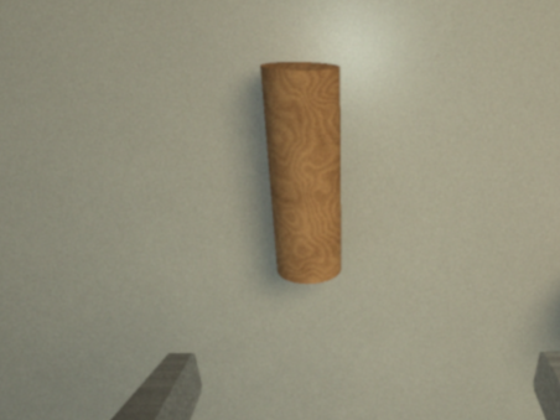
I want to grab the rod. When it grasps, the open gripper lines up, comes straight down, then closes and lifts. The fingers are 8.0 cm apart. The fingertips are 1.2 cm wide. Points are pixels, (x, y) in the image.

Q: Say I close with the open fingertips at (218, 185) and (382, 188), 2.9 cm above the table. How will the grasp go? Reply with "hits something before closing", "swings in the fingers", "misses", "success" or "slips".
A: slips
